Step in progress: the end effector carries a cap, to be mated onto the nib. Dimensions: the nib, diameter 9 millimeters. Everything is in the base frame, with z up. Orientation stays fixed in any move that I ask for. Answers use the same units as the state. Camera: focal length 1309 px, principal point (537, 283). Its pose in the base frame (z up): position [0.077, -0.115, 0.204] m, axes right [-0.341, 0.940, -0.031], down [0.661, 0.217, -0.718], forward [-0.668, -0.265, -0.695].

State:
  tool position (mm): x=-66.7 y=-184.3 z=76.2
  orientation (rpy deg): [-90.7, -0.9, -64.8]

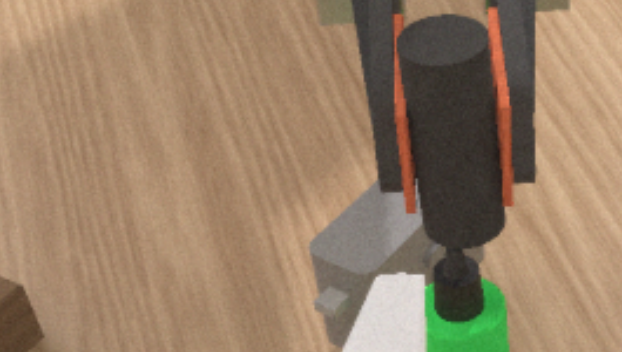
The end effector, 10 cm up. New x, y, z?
x=-66.7 y=-184.3 z=176.2
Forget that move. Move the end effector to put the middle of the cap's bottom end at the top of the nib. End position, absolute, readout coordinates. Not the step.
x=-66.4 y=-186.6 z=70.3
